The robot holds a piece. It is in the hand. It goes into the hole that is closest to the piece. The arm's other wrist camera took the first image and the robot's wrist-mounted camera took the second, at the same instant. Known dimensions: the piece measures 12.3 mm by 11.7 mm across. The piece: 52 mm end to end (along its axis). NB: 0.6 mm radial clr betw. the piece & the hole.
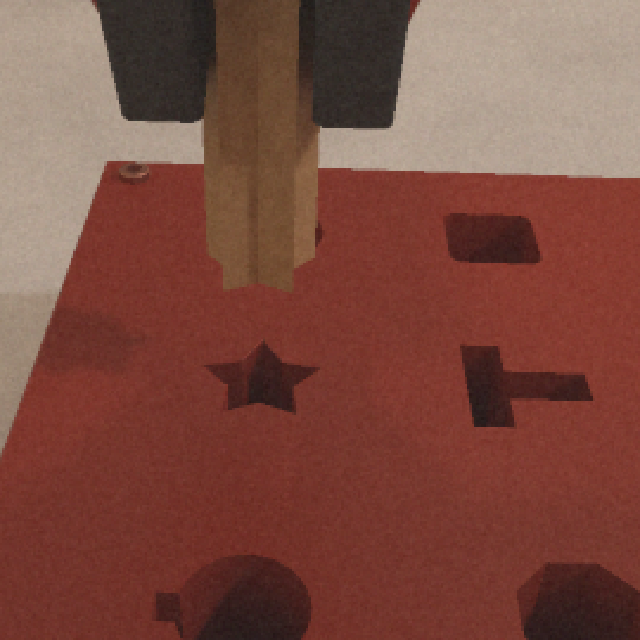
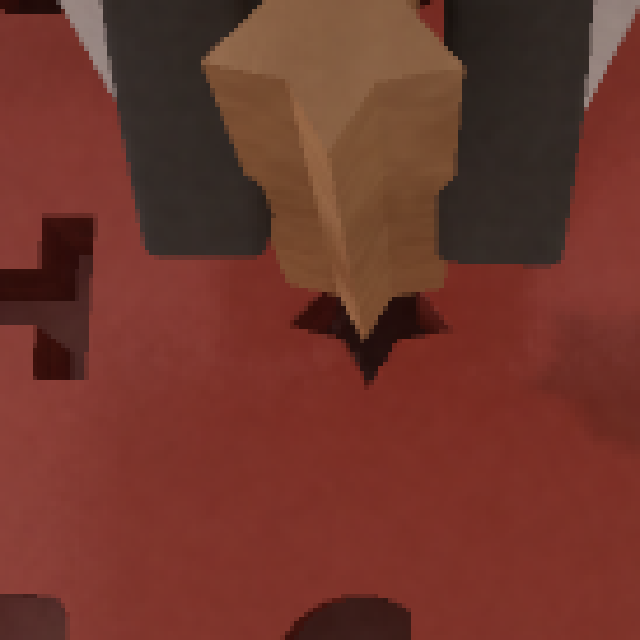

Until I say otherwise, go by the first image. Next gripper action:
It's lined up and straight, so slide it straight in.

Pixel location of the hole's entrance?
(260, 378)

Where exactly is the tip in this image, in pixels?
(260, 265)

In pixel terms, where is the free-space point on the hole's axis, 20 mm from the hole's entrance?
(260, 241)

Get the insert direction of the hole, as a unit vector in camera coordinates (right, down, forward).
[-0.04, 0.80, 0.59]

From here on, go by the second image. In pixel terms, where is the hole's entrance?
(371, 301)

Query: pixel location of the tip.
(366, 260)

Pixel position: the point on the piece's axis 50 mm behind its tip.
(336, 40)

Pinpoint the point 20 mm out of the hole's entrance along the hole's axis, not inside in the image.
(364, 251)

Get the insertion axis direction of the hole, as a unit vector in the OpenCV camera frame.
[-0.03, 0.04, 1.00]

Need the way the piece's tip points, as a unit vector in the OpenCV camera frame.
[-0.03, 0.04, 1.00]

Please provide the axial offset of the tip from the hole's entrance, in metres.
0.017 m

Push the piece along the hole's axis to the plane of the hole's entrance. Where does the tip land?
(372, 301)

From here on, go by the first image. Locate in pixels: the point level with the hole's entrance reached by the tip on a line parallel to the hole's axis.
(260, 378)

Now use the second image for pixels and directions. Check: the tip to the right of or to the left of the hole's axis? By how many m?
0.000 m
